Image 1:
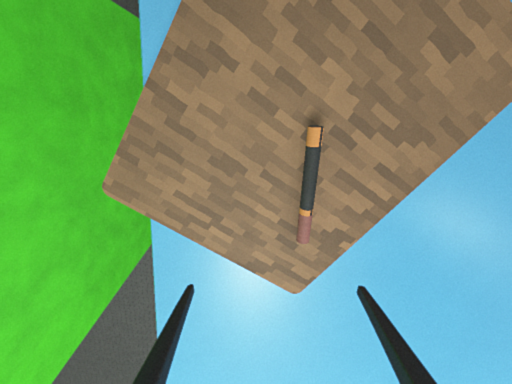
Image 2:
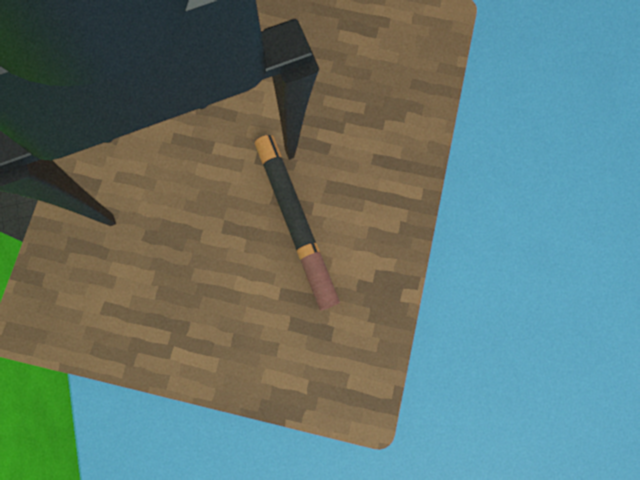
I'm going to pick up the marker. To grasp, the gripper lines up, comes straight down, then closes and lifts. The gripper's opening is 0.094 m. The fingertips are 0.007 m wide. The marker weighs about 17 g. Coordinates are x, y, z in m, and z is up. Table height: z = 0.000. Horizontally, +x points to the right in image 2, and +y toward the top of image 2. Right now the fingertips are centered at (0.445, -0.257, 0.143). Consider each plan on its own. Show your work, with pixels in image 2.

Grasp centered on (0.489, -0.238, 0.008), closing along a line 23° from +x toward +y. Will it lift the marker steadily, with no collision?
Open fingertips: (238, 244) and (353, 198)
Their height above the table: 0.008 m
Way in: clear.
The fingers overlap it by 0.008 m from their tips.
Width at the pads: 0.015 m
Once gripped, the pads press on it head-on.
Weight: about 17 g
Center of mass: (296, 220), 0.000 m horizontally from the middle of where it's gripped
The pads can hold that.
Answer: Yes

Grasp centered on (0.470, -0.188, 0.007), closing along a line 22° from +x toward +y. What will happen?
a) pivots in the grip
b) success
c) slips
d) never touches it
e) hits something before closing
Open fingertips: (215, 180) and (328, 138)
Their height above the table: 0.007 m
Way in: clear.
The fingers overlap it by 0.009 m from their tips.
Width at the pads: 0.015 m
Once gripped, the pads press on it head-on.
Weight: about 17 g
Center of mass: (296, 220), 0.053 m horizontally from the middle of where it's gripped
The pads can hold that.
Answer: b

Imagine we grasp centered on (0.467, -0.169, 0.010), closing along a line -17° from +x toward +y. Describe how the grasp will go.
Open fingertips: (213, 119) and (327, 153)
Their height above the table: 0.010 m
Way in: clear.
The fingers overlap it by 0.006 m from their tips.
They only catch its edge, so the first finger pushes it aside.
Answer: A finger catches its edge, and pushes it aside.

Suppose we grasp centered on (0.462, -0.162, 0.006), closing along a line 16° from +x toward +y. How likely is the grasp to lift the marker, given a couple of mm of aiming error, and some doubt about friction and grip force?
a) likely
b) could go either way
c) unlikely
Open fingertips: (205, 145) and (320, 115)
Their height above the table: 0.006 m
Way in: clear.
Between the pads: nothing. They close 0.005 m to the side of it.
Answer: c

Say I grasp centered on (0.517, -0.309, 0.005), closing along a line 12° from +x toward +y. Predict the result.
Open fingertips: (271, 329) and (396, 302)
Their height above the table: 0.005 m
Way in: clear.
Between the pads: nothing. They close 0.003 m to the side of it.
Answer: The fingers miss it, and close on air.

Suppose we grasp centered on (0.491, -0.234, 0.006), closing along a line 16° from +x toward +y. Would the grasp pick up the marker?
Open fingertips: (239, 233) and (358, 200)
Their height above the table: 0.006 m
Way in: clear.
The fingers overlap it by 0.010 m from their tips.
Width at the pads: 0.016 m
Once gripped, the pads press on it head-on.
Weight: about 17 g
Center of mass: (296, 220), 0.003 m horizontally from the middle of where it's gripped
The pads can hold that.
Answer: Yes
